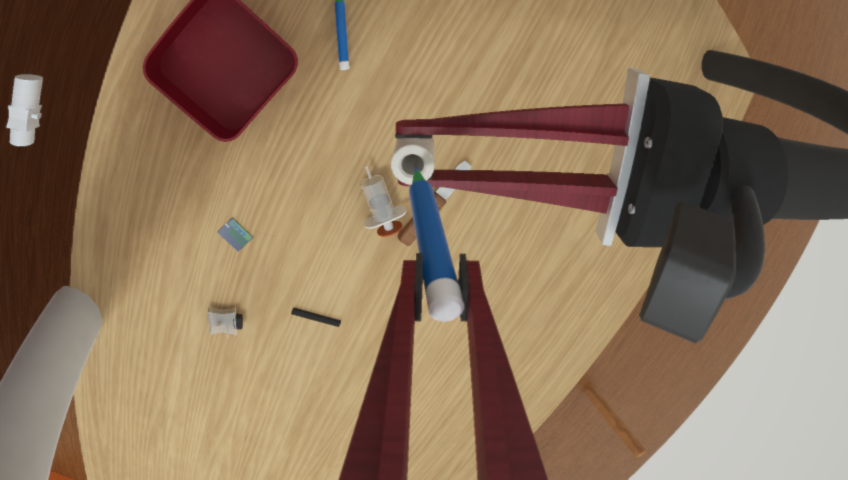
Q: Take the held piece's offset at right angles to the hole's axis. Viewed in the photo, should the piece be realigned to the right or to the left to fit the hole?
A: Left

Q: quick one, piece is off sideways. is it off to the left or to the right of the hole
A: to the right

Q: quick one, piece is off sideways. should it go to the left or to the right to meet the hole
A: to the left

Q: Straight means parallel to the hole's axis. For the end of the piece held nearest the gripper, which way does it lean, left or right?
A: right

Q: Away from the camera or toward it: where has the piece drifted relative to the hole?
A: Away from it

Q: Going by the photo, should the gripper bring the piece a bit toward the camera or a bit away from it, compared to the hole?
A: A bit toward the camera, 1 mm.
